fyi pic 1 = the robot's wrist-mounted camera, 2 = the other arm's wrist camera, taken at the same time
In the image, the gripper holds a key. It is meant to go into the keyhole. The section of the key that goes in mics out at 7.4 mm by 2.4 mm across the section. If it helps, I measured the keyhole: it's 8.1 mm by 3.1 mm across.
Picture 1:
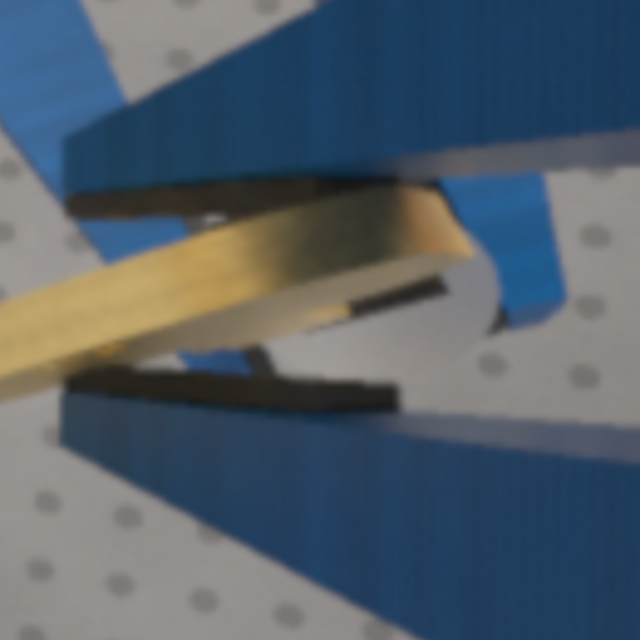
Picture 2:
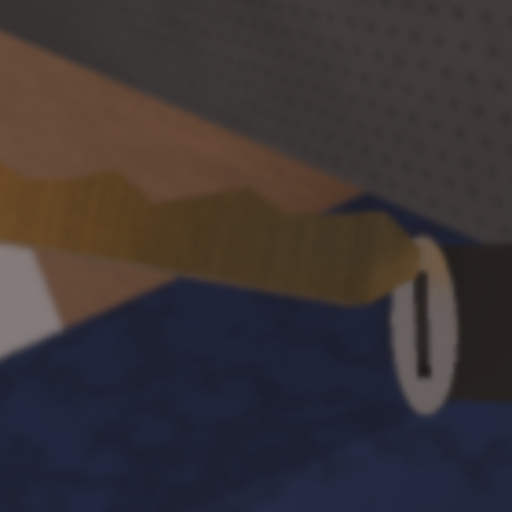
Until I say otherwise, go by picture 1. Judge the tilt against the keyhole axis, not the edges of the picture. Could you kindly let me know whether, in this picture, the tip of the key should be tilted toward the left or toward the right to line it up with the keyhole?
The tip should be tilted toward the left.

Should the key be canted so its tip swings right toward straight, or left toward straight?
Left

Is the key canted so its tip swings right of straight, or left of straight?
Right

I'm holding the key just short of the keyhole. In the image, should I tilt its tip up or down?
Up

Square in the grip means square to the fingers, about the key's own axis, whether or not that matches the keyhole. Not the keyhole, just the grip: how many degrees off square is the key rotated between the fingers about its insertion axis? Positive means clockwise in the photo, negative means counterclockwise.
-23.1°

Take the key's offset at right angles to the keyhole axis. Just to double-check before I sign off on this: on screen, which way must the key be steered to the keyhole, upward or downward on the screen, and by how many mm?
Upward, 2.1 mm

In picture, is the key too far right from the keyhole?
No

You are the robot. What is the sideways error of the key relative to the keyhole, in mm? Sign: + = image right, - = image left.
-4.1 mm
